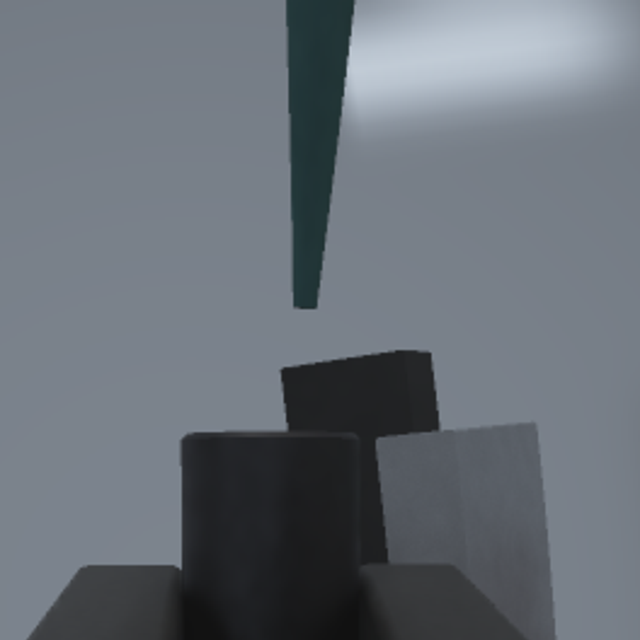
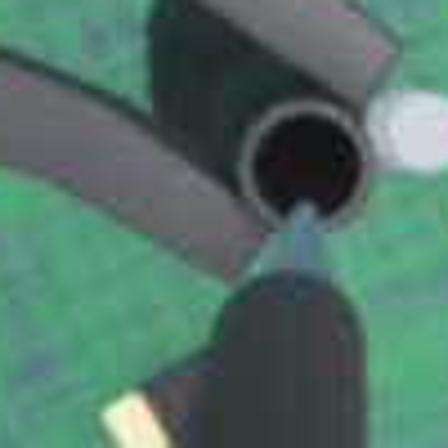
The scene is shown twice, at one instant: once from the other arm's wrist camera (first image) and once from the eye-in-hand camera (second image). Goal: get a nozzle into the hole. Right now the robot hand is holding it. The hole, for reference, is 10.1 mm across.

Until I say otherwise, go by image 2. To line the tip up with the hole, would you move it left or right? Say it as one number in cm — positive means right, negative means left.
0.08

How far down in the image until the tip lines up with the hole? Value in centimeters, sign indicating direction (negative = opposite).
-0.26

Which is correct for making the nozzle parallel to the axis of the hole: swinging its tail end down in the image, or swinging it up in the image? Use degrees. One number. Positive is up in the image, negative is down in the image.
0

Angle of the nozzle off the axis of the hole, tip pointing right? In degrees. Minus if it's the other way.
6
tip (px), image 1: [304, 308]
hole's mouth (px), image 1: [270, 433]
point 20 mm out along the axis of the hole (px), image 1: [267, 164]
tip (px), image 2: [305, 212]
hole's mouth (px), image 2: [306, 167]
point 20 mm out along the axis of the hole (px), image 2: [327, 202]
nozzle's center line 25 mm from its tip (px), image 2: [298, 269]
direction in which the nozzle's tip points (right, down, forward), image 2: [0.13, -0.31, 0.94]
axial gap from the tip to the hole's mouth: 0.93 cm
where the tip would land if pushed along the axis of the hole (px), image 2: [297, 195]
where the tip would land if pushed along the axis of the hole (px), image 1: [306, 433]

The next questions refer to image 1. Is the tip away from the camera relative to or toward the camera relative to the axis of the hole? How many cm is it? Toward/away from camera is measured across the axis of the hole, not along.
0.09 cm away

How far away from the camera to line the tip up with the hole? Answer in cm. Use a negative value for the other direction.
-0.09
